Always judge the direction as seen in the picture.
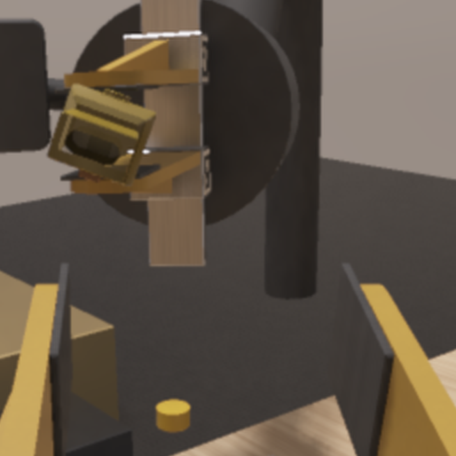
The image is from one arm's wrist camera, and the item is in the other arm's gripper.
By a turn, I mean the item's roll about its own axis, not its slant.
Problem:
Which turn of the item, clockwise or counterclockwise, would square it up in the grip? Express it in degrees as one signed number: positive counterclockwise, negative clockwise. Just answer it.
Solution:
22
